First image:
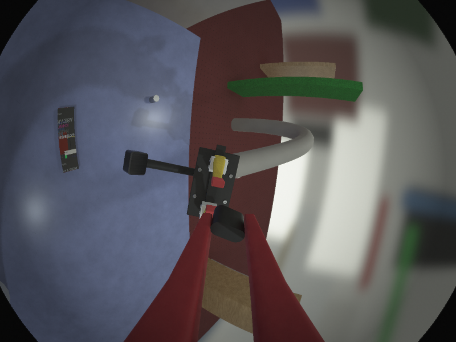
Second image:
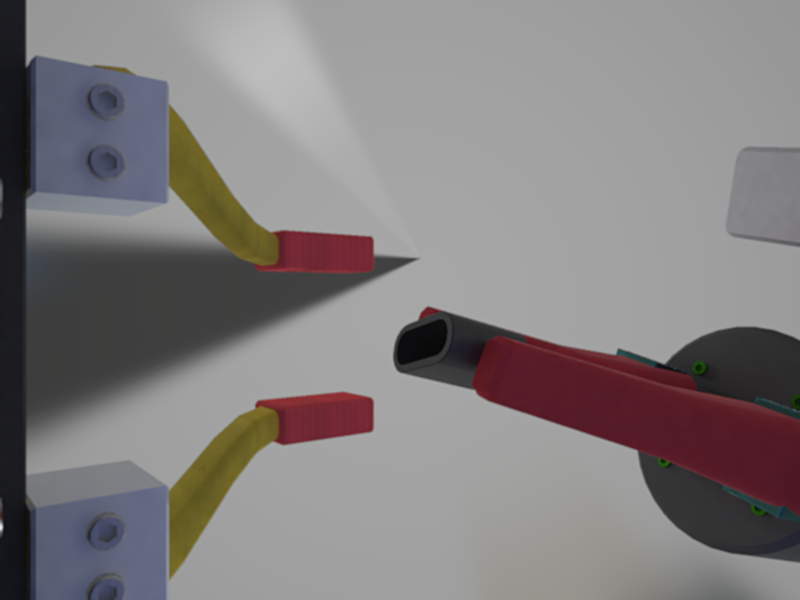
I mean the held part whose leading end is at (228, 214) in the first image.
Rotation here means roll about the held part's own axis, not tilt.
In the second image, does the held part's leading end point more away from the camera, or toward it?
toward
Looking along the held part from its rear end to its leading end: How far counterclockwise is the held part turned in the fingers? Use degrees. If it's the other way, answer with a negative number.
-26
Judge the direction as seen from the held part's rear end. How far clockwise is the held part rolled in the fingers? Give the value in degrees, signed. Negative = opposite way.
26
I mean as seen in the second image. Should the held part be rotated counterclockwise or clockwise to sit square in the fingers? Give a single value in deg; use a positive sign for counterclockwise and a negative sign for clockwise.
-26
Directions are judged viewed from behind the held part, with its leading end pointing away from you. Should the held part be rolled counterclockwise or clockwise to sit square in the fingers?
counterclockwise
